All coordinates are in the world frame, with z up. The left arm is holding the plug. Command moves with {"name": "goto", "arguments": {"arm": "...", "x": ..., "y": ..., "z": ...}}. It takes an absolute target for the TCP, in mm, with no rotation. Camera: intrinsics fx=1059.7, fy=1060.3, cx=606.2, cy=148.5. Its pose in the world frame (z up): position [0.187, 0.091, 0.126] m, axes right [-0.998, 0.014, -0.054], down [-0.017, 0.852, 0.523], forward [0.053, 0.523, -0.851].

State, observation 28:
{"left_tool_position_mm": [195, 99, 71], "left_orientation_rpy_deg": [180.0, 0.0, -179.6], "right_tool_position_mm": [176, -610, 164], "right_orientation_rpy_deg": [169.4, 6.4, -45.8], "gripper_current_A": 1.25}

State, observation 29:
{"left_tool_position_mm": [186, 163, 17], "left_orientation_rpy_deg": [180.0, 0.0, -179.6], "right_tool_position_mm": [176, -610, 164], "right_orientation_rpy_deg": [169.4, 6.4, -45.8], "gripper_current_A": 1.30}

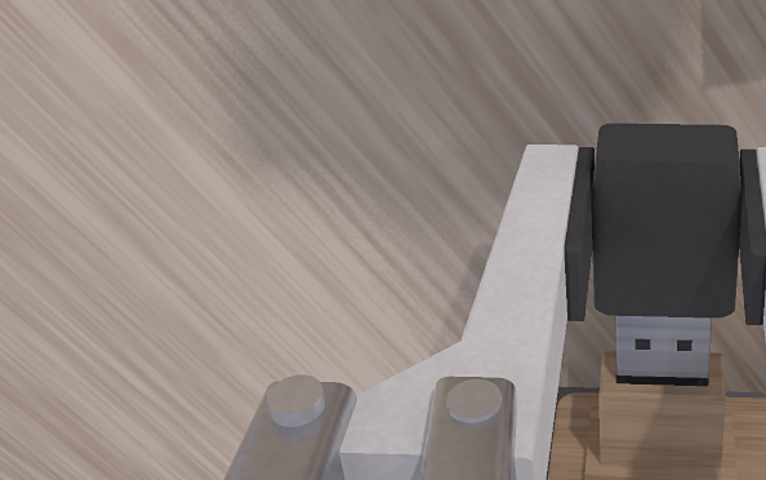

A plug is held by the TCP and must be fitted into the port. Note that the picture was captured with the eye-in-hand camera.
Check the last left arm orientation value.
[180.0, 0.0, -179.6]
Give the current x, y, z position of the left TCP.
[186, 163, 17]
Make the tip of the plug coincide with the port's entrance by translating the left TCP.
{"name": "goto", "arguments": {"arm": "left", "x": 186, "y": 164, "z": 17}}
